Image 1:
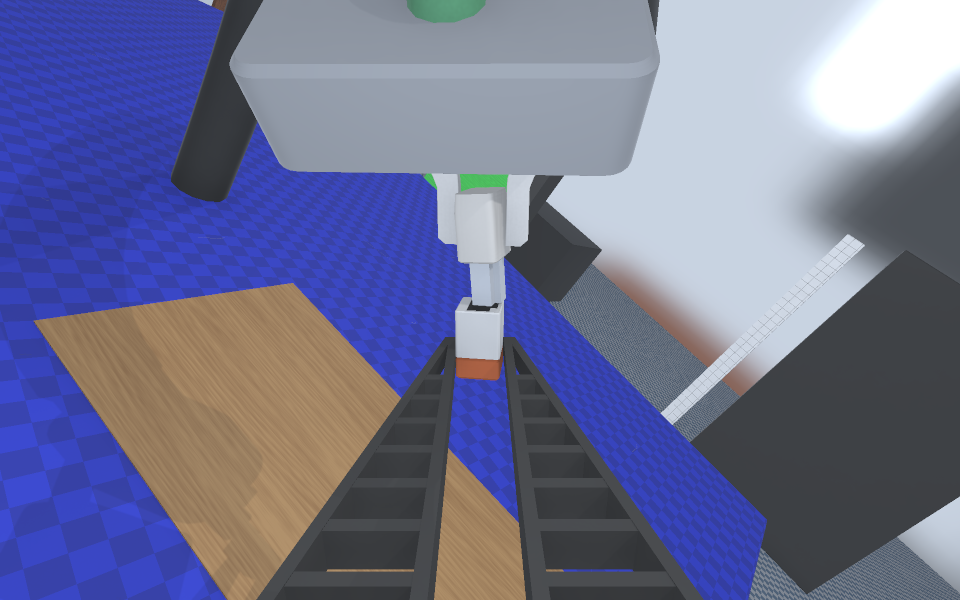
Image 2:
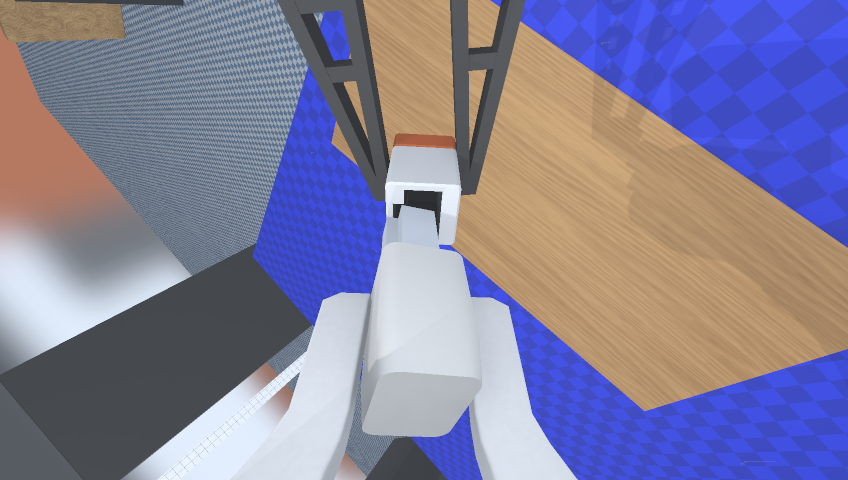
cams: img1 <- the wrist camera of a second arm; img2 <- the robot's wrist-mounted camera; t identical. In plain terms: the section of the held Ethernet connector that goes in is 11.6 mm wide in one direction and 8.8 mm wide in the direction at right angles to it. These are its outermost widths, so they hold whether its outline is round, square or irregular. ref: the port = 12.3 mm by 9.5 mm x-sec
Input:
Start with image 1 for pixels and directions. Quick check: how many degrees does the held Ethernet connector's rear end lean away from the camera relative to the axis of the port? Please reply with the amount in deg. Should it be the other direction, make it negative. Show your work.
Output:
If it were straight, the held Ethernet connector would be seen about 72° from end-on
It's seen about 71° from end-on
Its rear end leans 72 - 71 = 1° nearer to the camera, so its tip points further from the camera
Answer: -1
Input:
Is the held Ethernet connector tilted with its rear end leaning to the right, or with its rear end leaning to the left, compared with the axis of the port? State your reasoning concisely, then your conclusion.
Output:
Tip at (488, 300)
30 mm back along its center line: (482, 210)
If it were straight, that would be at (488, 210)
The difference has a component of 6.7 px to the left
At about 3.16 px/mm, that's 6.7 / 3.16 = 2.1 mm
Its rear end leans asin(2.1 / 30) = 4° that way, so its tip points to the right
Answer: Left
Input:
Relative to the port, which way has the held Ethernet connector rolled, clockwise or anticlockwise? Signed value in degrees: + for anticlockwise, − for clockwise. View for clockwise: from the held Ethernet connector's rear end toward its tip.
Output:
-13
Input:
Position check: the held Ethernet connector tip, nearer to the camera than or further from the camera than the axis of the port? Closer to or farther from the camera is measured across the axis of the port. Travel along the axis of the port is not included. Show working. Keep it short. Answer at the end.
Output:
Image 1: tip at (488, 300), port at (480, 304)
Image 2: tip at (411, 230), port at (422, 216)
Let g be the gap along the axis, d the offset away from image 1's camera, and s the offset to the right in image 1
s ≈ 2.5 mm
In image 1 it looks 1.5 mm out along the axis: 0.95 g + 0.33 d = 1.5
In image 2 it looks 2.9 mm out along the axis: 0.59 g + 0.8 d + 0.09 s = 2.9
Solving: g = 0.6 mm, d = 2.9 mm
Answer: Further
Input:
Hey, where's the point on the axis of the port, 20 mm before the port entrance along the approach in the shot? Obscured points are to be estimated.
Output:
(480, 244)
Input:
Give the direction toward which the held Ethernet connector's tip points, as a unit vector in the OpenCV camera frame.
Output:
[0.07, 0.95, 0.31]
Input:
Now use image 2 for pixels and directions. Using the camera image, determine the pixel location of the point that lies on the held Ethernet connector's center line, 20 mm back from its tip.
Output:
(414, 305)
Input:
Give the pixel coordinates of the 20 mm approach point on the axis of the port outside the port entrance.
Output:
(419, 292)
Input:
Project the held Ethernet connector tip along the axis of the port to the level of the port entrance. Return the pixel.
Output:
(411, 228)
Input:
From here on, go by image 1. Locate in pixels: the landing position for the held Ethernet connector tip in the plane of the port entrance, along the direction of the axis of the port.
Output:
(488, 301)
